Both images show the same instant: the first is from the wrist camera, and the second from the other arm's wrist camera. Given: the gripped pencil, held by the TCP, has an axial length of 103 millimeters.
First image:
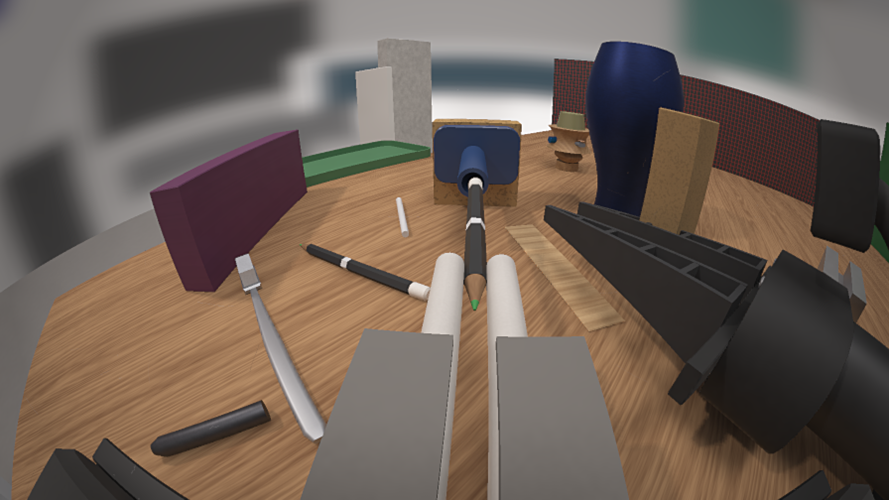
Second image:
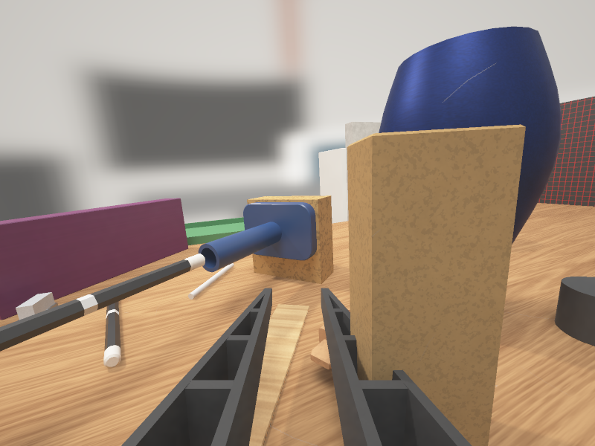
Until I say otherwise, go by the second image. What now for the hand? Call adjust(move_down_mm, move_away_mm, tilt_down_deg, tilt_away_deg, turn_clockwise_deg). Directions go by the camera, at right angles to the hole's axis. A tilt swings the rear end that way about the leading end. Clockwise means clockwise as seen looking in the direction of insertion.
adjust(0.8, 1.8, 0, 0, 0)
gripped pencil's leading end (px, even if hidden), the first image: (475, 183)
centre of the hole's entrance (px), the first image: (472, 183)
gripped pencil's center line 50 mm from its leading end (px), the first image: (475, 221)
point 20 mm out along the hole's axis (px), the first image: (472, 194)
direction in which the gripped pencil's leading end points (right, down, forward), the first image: [0.09, -0.49, 0.87]
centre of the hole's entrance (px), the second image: (208, 258)
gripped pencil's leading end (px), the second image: (202, 259)
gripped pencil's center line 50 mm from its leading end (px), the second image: (103, 298)
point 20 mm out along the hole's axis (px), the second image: (178, 270)
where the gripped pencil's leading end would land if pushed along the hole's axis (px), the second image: (209, 256)
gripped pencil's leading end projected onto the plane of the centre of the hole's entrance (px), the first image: (475, 180)
